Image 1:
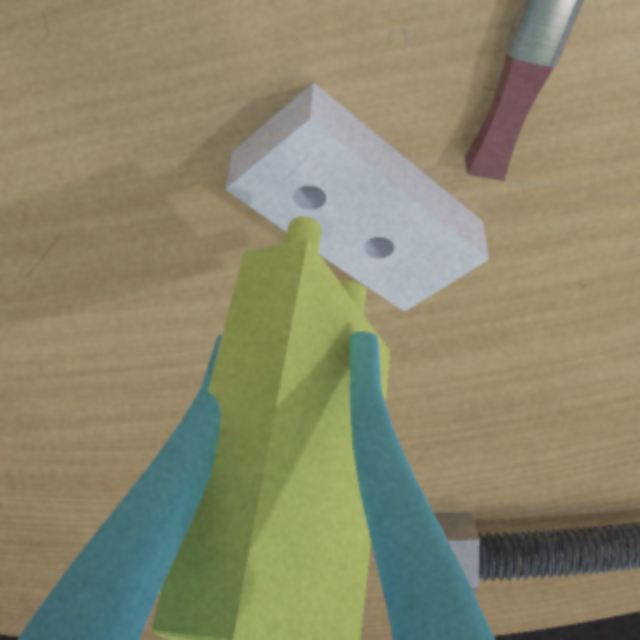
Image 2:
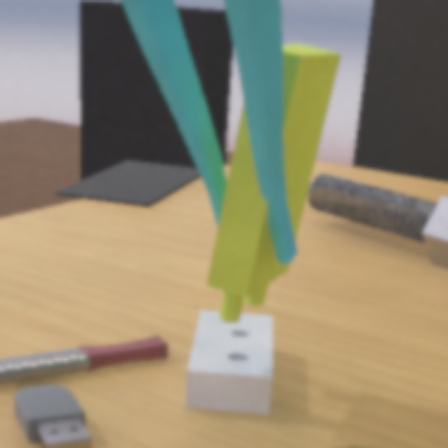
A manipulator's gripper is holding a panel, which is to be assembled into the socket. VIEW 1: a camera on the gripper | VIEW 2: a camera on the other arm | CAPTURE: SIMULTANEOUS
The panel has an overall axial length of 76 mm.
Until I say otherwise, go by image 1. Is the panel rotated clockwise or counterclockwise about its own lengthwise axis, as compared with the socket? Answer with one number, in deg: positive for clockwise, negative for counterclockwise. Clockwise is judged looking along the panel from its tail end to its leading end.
+21

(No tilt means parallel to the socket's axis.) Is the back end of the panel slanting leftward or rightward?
It slants leftward.

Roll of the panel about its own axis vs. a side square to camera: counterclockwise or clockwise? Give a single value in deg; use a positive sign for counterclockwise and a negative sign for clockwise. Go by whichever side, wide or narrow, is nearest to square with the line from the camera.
+31

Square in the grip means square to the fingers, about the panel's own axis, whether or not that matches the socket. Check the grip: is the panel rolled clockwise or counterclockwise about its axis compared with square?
counterclockwise

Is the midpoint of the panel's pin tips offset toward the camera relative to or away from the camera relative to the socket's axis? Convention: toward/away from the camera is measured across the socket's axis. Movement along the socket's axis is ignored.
toward

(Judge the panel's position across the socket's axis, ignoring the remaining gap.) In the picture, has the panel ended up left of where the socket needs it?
Yes

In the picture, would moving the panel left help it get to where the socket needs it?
No

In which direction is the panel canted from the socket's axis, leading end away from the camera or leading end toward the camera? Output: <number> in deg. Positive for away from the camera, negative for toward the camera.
-5

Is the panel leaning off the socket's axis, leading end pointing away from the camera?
no

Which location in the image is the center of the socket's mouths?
(345, 223)

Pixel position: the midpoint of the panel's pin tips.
(329, 258)

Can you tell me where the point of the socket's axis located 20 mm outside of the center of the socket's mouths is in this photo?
(343, 298)

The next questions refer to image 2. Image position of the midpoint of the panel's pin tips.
(241, 311)

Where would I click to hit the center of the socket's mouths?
(239, 344)

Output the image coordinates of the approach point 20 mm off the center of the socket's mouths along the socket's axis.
(244, 283)

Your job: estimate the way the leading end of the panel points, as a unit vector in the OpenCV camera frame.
[-0.18, 0.88, 0.44]

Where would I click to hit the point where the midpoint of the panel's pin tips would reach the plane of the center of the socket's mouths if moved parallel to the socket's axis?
(238, 349)

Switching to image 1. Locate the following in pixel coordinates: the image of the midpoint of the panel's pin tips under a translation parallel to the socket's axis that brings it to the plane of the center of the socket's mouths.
(331, 213)

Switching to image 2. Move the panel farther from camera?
Yes

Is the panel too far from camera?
No
